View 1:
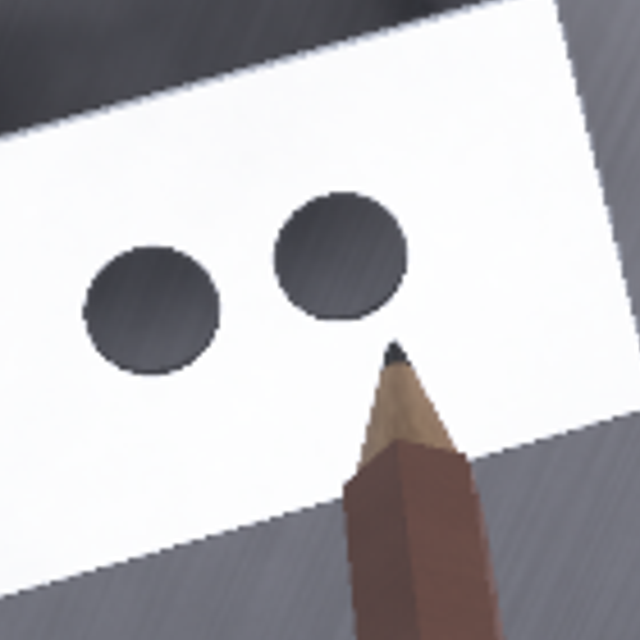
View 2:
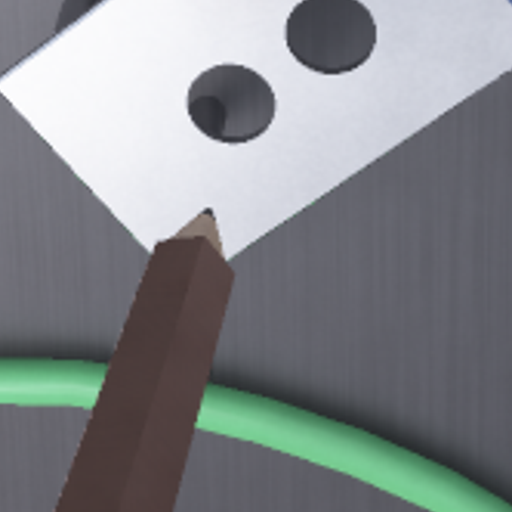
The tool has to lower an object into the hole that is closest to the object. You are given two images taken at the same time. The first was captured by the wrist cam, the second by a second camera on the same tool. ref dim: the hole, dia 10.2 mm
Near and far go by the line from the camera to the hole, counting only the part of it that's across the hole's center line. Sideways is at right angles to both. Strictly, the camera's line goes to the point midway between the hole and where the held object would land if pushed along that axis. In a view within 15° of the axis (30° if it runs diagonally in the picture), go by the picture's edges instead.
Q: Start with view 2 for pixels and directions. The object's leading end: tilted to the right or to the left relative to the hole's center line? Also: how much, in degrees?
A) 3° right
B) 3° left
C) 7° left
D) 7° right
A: A
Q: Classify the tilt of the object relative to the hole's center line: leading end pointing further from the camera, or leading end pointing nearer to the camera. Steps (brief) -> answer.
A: Leading end at [208, 211]
50 mm back along its center line: [149, 398]
If it were straight, that would be at [167, 508]
The difference has a component of 97.9 px nearer to the camera
At about 9.81 px/mm, that's 97.9 / 9.81 = 10.0 mm
Its tail end leans asin(10.0 / 50) = 12° that way, so its leading end points further from the camera
Answer: Further
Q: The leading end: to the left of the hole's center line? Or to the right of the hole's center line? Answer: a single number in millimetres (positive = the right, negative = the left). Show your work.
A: Leading end at [208, 211], hole at [230, 104]
Gap along the axis ≈ 23.2 mm
Pushed straight in, it lands at [223, 108]
Its miss has a component of 7.2 px to the left
Scale that way ≈ 8.78 px/mm
Offset = 7.2 / 8.78 = 0.8 mm
Answer: -0.8
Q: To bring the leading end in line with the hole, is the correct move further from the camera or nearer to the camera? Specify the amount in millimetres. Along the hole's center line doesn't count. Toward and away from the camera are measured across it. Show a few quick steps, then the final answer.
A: View 2: leading end at [208, 211], hole at [230, 104]
View 1: leading end at [393, 345], hole at [341, 257]
Let g be the gap along the axis, d the offset away from view 2's camera, and s the offset to the right in view 2
s ≈ -0.8 mm
In view 2 it looks 11.4 mm out along the axis: 0.47 g + 0.89 d = 11.4
In view 1 it looks 6.9 mm out along the axis: 0.29 g - 0.58 d - 0.77 s = 6.9
Solving: g = 23.0 mm, d = 0.7 mm
Answer: Nearer, 0.7 mm
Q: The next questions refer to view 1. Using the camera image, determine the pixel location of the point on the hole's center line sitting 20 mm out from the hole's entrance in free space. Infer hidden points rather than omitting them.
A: [372, 334]
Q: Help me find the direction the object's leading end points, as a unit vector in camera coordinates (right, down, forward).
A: [-0.11, -0.46, 0.88]
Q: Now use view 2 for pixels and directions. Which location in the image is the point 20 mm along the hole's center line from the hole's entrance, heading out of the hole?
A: [219, 191]
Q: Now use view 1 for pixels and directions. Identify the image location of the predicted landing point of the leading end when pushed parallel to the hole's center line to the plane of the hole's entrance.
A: [355, 254]
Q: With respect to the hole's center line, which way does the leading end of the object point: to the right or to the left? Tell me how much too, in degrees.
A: Right, 7°
